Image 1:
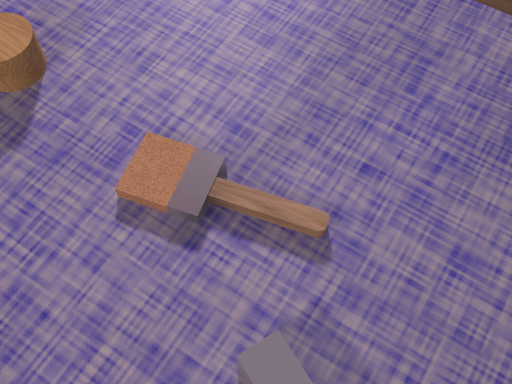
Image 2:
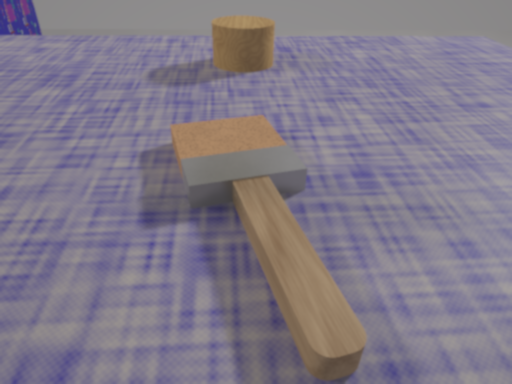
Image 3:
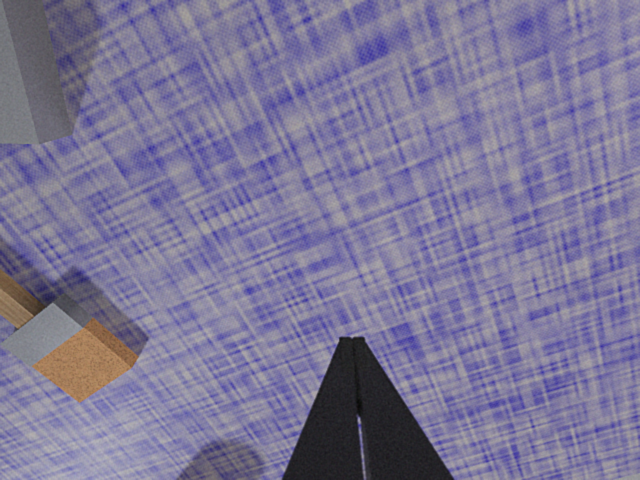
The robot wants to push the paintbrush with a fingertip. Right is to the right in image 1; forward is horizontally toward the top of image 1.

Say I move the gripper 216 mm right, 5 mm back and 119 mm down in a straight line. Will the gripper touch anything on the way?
Yes
